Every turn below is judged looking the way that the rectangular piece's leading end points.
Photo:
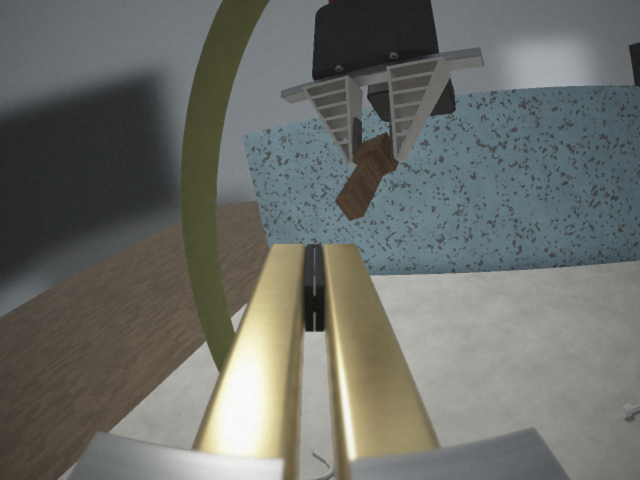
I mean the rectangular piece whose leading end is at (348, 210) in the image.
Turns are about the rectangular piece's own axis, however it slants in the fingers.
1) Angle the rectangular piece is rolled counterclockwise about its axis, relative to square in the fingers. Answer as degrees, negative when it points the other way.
-16

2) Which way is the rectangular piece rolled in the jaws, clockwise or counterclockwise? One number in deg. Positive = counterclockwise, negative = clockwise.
-16
